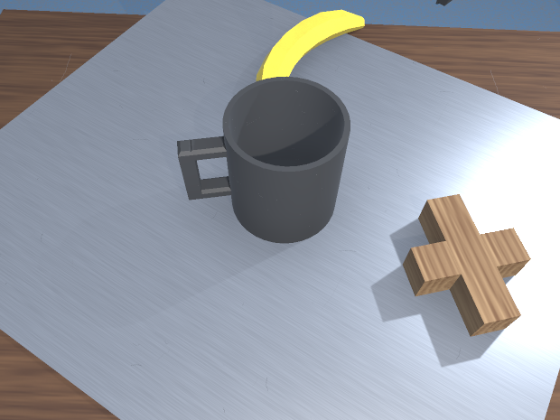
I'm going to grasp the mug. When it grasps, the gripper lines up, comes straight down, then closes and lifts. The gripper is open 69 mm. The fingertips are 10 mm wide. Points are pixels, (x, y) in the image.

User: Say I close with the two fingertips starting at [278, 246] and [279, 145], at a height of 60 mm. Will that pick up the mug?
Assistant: Yes
